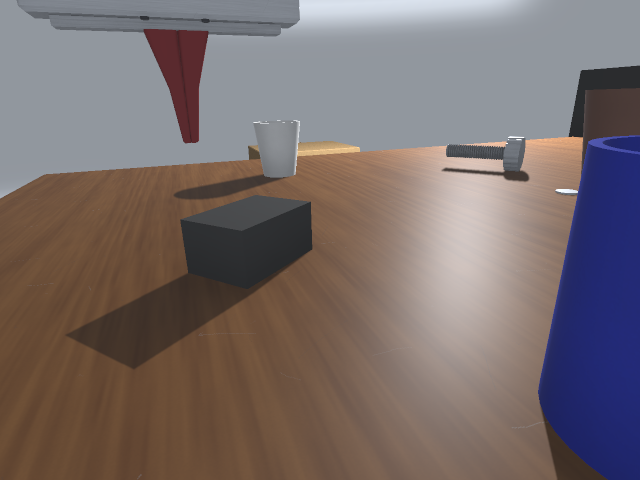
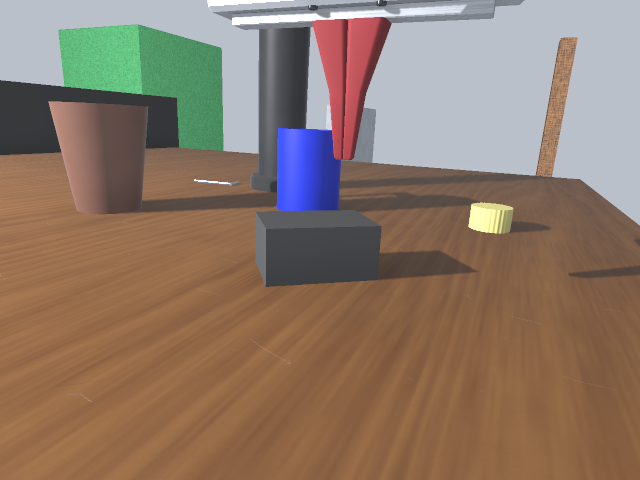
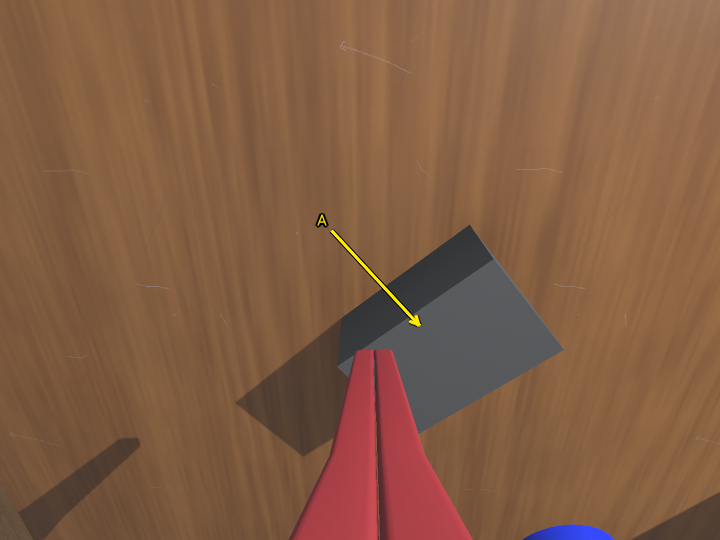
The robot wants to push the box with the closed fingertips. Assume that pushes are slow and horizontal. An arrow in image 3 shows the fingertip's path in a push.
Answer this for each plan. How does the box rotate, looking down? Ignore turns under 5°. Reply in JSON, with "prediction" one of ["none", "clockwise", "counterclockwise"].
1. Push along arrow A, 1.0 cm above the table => {"prediction": "counterclockwise"}
